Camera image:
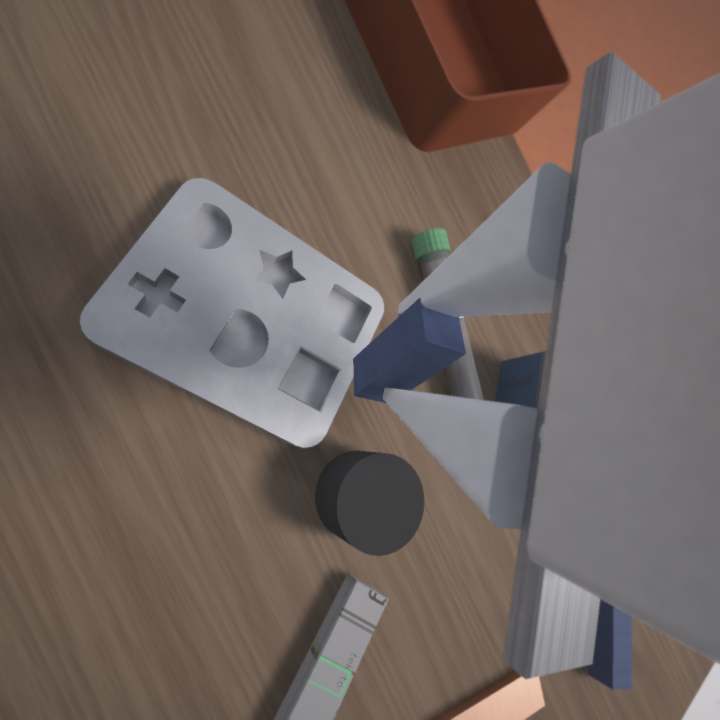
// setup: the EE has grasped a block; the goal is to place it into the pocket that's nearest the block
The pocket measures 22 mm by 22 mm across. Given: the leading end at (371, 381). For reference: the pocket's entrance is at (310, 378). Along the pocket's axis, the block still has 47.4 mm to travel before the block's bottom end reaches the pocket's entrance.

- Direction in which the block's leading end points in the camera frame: [-0.52, 0.46, 0.72]
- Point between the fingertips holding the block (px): (397, 352)
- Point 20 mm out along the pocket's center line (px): (323, 373)
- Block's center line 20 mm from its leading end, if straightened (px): (396, 374)
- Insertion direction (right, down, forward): [-0.40, 0.18, 0.90]
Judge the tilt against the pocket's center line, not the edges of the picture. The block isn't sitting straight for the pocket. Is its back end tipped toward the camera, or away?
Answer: Away
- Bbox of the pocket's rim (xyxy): [279, 347, 340, 410]
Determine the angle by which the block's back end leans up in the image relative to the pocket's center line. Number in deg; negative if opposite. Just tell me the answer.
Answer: 13.6
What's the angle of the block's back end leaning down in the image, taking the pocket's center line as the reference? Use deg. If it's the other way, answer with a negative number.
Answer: -13.6
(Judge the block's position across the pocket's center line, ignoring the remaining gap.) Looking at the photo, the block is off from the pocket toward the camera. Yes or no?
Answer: No
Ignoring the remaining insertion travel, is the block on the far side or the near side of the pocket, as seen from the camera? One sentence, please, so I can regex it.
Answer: It is on the far side.
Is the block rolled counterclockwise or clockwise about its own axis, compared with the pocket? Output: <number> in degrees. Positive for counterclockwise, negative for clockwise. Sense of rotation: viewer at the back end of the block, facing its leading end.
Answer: 18.7
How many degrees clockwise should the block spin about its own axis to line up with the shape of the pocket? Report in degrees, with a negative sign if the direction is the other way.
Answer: 18.7
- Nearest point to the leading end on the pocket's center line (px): (347, 363)
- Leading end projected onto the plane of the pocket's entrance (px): (330, 393)
